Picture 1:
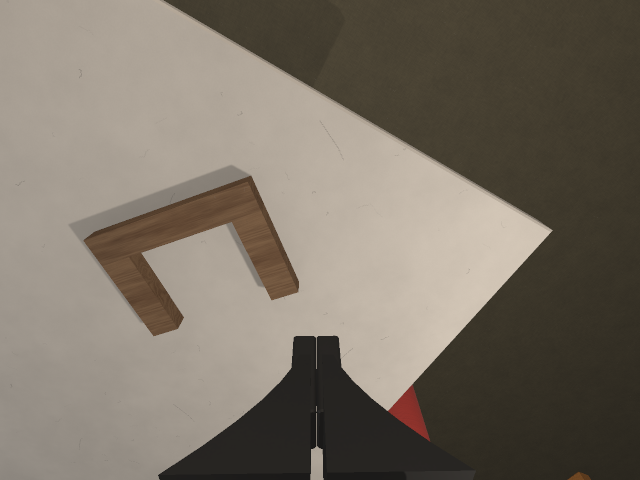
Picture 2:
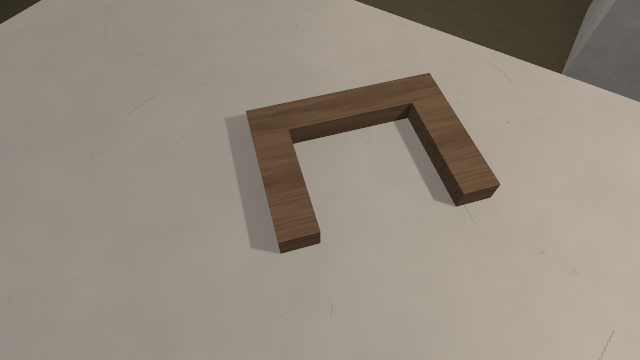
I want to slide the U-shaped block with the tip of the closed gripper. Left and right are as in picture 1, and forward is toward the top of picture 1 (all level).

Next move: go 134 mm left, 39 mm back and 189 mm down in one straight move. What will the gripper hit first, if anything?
The U-shaped block
